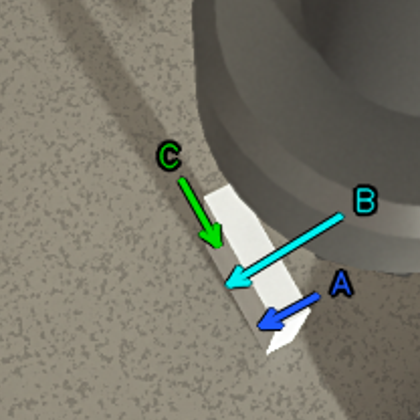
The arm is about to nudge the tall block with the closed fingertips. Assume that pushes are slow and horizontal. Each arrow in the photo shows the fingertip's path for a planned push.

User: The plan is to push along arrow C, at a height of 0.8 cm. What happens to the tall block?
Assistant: It slides along with almost no turn.
